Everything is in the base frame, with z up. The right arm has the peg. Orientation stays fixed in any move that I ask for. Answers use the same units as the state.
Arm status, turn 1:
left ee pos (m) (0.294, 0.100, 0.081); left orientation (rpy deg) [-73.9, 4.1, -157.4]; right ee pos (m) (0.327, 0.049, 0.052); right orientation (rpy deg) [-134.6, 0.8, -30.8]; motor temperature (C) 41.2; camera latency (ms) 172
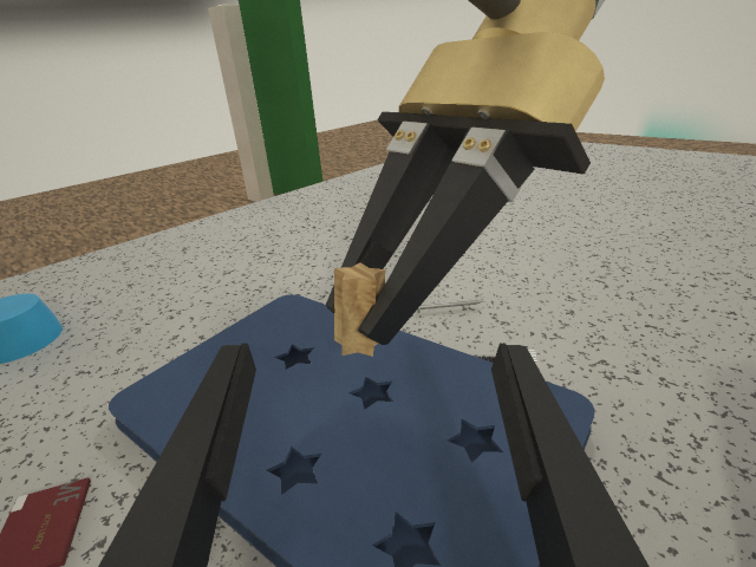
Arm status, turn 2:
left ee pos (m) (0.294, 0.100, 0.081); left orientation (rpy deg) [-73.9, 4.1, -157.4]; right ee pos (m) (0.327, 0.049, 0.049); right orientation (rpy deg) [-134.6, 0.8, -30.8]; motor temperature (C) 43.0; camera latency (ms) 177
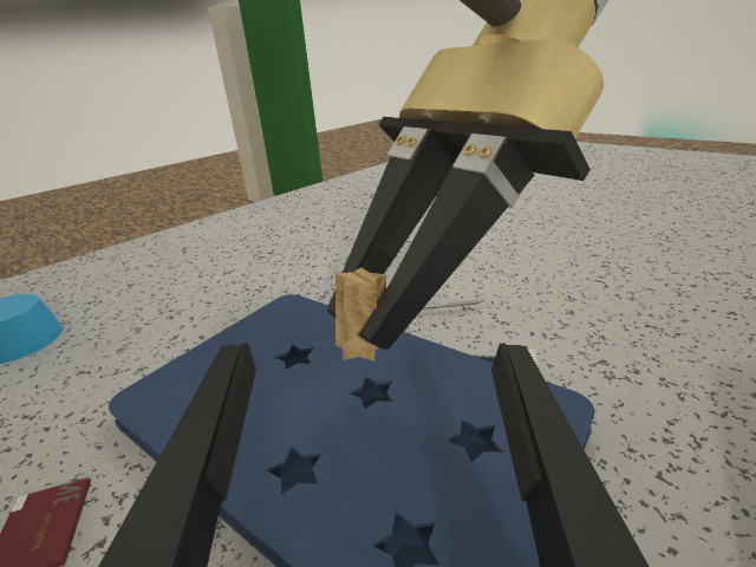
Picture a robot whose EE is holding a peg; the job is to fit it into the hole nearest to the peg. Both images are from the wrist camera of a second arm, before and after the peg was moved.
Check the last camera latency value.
177 ms
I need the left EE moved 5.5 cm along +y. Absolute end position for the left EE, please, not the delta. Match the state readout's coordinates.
(0.294, 0.155, 0.081)
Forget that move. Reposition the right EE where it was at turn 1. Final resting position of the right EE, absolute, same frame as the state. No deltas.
(0.327, 0.049, 0.052)
